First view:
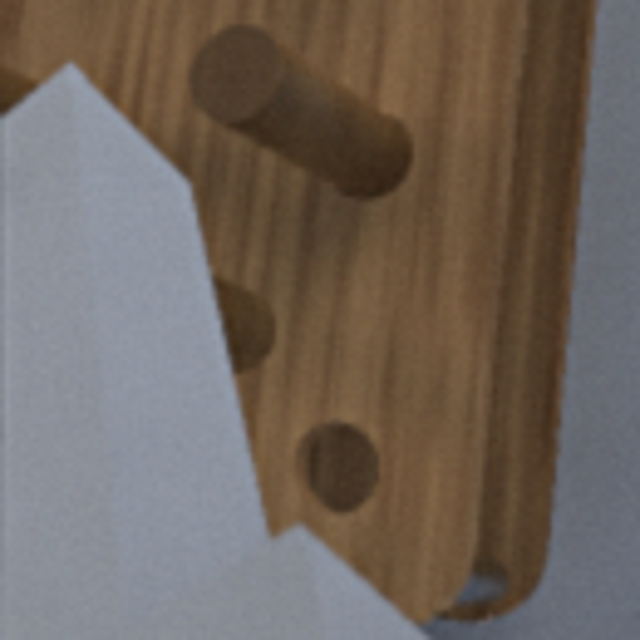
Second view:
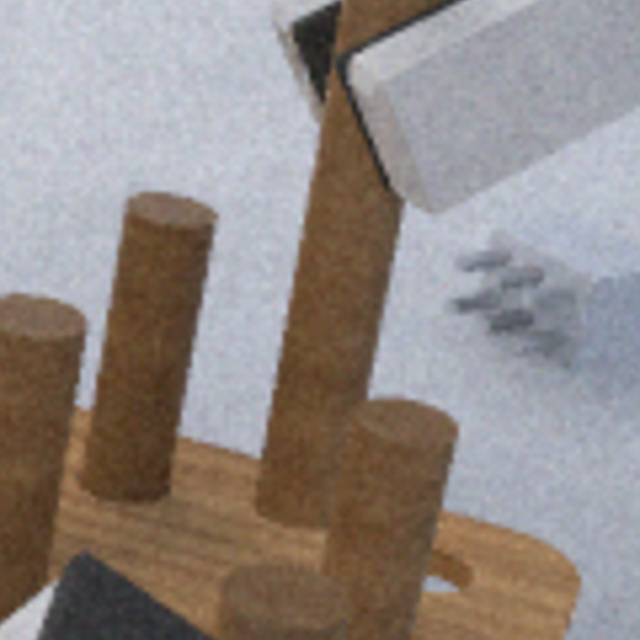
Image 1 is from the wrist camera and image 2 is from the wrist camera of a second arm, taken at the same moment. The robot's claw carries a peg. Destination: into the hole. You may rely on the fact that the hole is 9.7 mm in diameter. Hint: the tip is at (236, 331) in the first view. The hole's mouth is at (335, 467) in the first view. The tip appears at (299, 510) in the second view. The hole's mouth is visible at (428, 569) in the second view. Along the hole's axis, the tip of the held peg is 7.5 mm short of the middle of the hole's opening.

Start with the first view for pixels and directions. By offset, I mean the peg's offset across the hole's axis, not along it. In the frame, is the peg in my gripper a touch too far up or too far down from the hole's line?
up
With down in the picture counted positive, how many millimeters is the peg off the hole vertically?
-11.7 mm
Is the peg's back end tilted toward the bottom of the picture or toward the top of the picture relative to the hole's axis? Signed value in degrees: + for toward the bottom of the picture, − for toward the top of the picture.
-2
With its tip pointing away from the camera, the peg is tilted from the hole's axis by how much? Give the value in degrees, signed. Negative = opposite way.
2
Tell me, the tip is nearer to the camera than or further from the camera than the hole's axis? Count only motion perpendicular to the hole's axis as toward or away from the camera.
further
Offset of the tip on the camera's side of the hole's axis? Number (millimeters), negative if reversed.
-10.6
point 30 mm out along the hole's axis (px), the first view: (195, 447)
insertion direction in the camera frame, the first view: [0.60, 0.19, 0.77]
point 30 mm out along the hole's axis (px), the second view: (488, 308)
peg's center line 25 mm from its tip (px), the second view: (342, 276)
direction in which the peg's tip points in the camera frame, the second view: [-0.22, 0.93, 0.29]
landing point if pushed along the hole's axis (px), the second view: (285, 575)
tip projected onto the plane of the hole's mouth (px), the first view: (267, 340)
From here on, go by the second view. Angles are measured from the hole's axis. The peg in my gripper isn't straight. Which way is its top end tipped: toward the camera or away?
Away from the camera.
